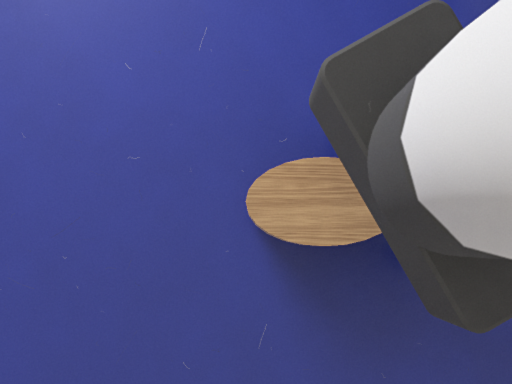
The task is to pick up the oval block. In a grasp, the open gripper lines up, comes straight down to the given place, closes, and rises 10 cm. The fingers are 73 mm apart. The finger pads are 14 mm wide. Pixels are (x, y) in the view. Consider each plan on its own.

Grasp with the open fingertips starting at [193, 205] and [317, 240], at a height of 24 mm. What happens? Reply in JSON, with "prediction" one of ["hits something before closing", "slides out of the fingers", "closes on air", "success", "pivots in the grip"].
{"prediction": "hits something before closing"}

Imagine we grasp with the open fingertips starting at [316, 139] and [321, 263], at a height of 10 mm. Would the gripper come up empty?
No.

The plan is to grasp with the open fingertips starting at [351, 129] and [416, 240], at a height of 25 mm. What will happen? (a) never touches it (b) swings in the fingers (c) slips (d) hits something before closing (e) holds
c

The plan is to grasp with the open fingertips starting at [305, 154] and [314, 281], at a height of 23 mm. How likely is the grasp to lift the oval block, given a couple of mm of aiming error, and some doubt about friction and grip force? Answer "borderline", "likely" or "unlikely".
likely

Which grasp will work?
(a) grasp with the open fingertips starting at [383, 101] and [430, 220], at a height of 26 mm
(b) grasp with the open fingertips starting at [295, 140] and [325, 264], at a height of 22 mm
(b)

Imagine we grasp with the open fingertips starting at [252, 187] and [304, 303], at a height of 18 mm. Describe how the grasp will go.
A finger hits the oval block on the way in.

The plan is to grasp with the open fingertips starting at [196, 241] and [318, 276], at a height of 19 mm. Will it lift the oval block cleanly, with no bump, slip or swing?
No

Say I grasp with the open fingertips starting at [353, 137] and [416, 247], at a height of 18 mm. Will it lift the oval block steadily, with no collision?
No

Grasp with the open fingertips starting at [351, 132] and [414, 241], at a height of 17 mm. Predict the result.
It slips out as the fingers close.

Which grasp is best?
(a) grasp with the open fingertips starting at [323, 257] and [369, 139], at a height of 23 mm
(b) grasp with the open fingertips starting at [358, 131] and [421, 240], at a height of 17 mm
(a)
